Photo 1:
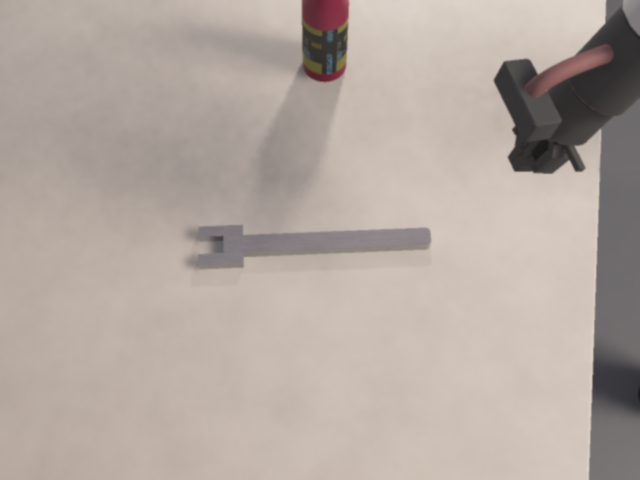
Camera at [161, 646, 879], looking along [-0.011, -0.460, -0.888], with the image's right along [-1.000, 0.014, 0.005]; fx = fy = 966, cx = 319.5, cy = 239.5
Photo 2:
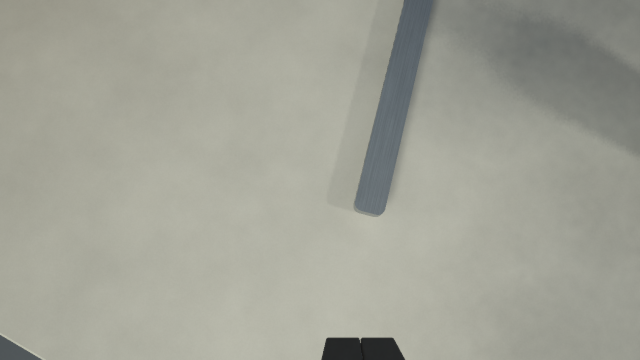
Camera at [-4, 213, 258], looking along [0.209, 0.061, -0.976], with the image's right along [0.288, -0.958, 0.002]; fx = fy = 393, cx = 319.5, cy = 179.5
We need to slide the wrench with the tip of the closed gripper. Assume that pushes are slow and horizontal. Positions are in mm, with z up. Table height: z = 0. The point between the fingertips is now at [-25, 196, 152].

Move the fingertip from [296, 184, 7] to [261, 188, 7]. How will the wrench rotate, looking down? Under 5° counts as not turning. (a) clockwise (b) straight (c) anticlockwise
b

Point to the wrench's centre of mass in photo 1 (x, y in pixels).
[304, 243]
